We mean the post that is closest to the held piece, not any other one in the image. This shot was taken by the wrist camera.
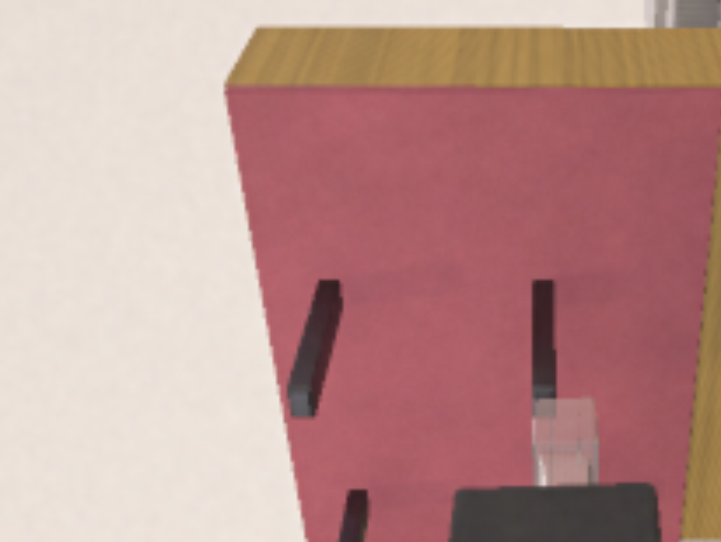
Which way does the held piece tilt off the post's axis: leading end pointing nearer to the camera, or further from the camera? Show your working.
If it were straight, the held piece would be seen about 34° from end-on
It's seen about 27° from end-on
Its rear end leans 34 - 27 = 7° nearer to the camera, so its leading end points further from the camera
=> Further

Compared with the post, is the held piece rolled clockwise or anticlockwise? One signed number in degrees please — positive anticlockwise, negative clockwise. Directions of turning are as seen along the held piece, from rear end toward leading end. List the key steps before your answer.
Across its leading end, its midline runs from (534, 432) to (595, 429)
Matched to the post, that would run from (534, 430) to (595, 430)
So it's rolled about 2° anticlockwise
=> 2

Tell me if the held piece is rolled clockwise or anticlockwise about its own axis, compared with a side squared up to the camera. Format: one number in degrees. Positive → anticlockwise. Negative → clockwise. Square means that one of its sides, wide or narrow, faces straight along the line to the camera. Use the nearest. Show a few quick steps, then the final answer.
Across its leading end, its midline runs from (534, 432) to (595, 429)
Square to the camera, that would run from (534, 431) to (595, 429)
So it's rolled about 0°
=> 0

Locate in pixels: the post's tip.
(543, 404)

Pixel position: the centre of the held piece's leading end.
(565, 430)

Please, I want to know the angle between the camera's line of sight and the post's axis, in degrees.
32°

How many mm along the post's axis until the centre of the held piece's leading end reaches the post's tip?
7.9 mm

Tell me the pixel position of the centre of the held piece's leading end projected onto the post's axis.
(543, 431)

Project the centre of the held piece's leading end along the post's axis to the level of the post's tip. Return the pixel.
(564, 403)

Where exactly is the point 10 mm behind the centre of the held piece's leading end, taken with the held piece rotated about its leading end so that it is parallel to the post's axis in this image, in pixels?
(565, 467)

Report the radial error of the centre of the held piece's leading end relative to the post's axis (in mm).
3.4 mm
